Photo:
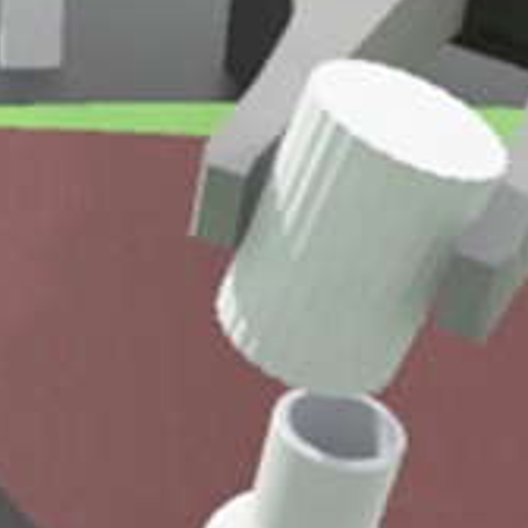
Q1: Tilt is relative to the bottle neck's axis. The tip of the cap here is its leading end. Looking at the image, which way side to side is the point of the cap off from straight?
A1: Left

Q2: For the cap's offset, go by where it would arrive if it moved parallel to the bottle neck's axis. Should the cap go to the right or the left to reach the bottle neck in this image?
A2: The right

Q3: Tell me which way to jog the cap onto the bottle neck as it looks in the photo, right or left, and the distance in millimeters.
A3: Right, 5.8 millimeters

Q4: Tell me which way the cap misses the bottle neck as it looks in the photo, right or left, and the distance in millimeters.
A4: Left, 5.8 millimeters
